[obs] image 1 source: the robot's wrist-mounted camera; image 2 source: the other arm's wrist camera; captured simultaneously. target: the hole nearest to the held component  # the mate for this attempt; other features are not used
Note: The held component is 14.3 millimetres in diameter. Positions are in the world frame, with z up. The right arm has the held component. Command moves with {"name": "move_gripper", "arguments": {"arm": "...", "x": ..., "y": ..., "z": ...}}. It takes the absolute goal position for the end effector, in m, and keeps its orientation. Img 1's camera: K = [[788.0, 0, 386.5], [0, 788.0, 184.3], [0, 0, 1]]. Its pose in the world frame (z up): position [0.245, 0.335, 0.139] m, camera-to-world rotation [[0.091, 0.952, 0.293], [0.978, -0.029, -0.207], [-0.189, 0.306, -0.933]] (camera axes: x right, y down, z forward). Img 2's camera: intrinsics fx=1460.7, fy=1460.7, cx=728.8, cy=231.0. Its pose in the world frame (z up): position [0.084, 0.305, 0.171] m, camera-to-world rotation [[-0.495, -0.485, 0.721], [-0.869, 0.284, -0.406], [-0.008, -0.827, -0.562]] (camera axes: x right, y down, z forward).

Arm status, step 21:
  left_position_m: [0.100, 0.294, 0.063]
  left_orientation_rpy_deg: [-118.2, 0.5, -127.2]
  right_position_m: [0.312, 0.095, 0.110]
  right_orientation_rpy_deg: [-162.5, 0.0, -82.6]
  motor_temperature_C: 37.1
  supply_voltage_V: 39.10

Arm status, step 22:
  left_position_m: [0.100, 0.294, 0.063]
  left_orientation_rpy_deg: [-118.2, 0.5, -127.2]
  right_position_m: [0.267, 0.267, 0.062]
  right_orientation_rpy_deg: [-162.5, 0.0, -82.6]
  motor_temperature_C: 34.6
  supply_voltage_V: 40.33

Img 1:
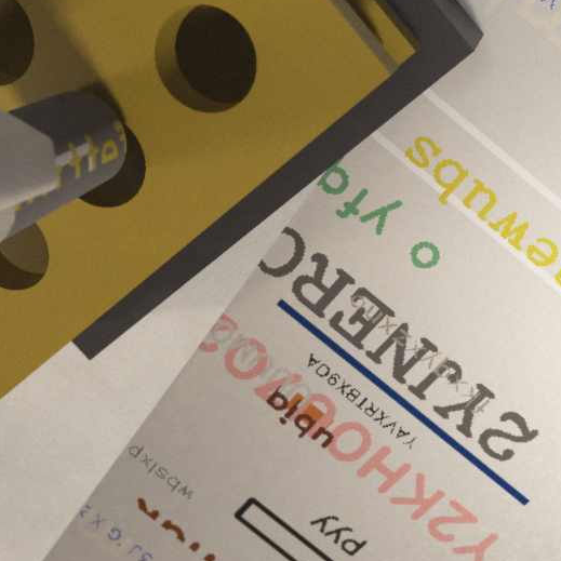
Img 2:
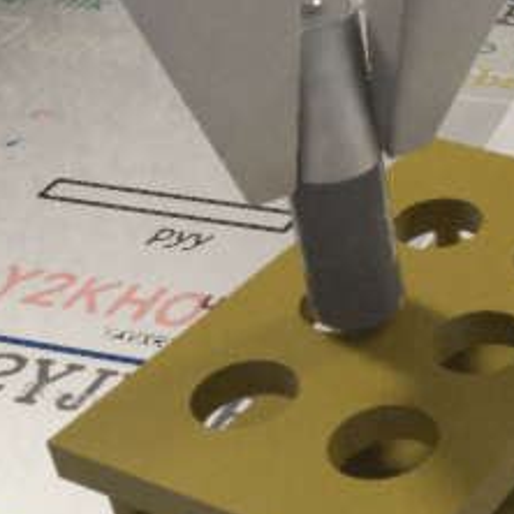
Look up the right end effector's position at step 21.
[0.312, 0.095, 0.110]
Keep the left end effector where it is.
{"name": "move_gripper", "arguments": {"arm": "left", "x": 0.100, "y": 0.294, "z": 0.063}}
